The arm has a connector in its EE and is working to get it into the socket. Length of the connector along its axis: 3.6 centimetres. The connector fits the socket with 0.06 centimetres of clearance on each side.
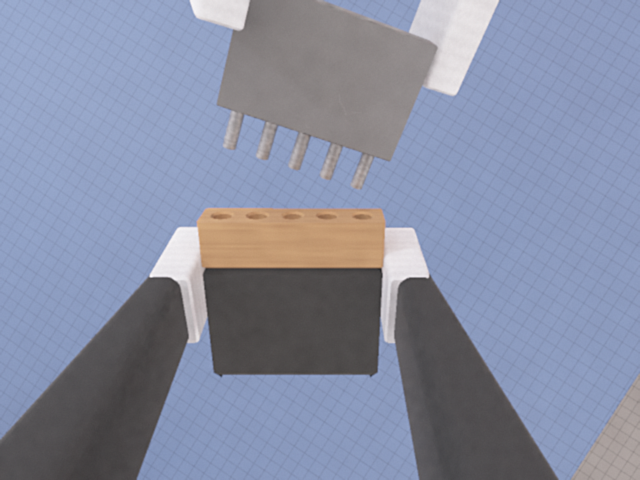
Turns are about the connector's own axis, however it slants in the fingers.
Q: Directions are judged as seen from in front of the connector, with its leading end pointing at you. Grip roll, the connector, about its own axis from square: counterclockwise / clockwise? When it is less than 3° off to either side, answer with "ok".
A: Counterclockwise

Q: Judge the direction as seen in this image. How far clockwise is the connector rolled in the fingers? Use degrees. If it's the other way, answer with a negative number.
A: 16

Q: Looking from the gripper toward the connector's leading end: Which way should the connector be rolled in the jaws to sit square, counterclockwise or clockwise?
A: Counterclockwise

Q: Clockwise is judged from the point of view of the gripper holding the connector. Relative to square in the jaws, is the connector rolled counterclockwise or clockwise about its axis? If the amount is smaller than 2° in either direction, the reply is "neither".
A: Clockwise
